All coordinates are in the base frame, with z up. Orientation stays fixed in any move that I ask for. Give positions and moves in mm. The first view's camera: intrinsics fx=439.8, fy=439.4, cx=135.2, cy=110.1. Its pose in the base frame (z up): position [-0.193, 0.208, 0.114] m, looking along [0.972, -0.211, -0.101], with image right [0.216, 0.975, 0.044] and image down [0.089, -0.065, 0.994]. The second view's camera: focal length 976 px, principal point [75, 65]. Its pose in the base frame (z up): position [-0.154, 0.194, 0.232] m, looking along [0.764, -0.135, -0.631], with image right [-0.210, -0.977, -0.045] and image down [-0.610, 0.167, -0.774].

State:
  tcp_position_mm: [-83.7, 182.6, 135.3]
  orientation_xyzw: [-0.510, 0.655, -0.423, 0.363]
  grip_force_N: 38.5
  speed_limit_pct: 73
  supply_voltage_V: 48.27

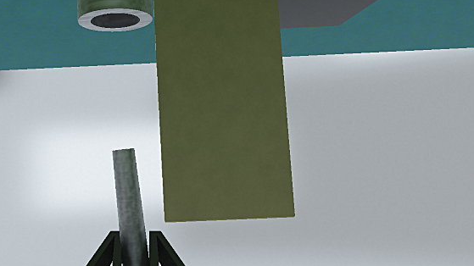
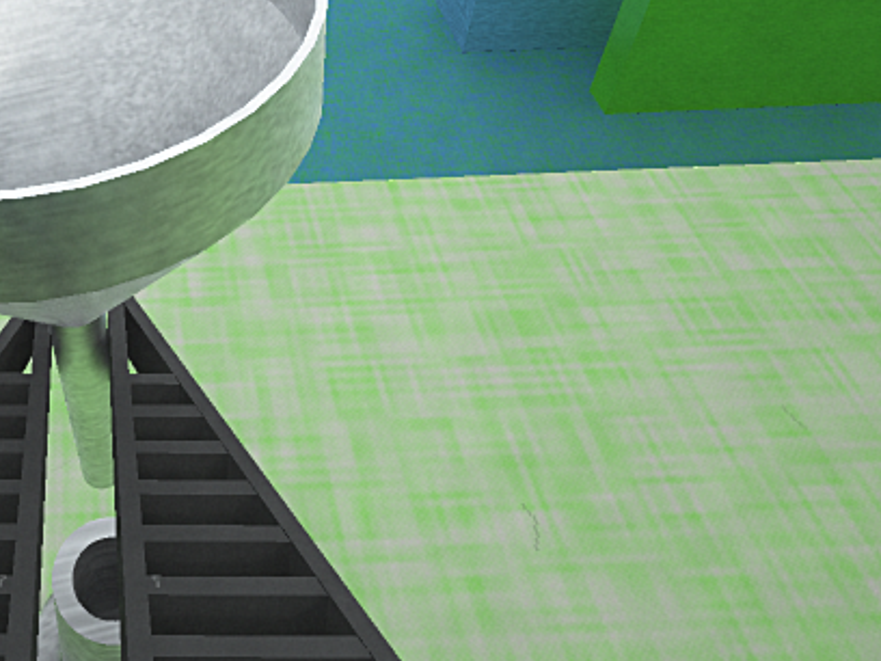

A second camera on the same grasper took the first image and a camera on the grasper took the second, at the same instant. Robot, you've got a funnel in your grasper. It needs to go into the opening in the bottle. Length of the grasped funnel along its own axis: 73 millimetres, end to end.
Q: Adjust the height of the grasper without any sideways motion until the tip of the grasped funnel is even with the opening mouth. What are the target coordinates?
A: [-83.7, 182.6, 103.8]
